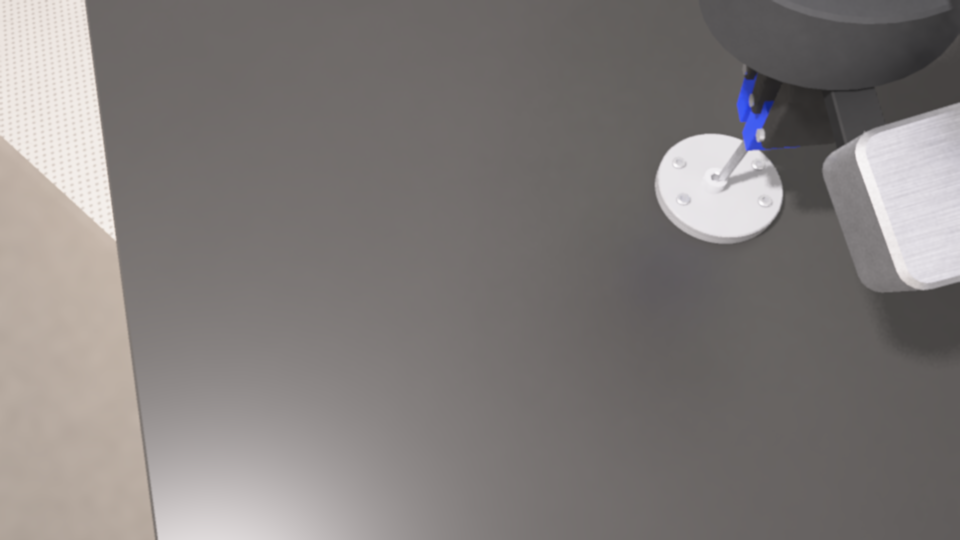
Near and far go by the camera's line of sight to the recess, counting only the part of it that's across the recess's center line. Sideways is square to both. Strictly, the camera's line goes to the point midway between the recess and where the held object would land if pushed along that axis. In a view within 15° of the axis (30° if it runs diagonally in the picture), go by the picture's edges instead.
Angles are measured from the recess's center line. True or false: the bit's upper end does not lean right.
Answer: false

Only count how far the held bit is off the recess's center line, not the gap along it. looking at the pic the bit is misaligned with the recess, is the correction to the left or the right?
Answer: to the left

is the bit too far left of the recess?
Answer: no
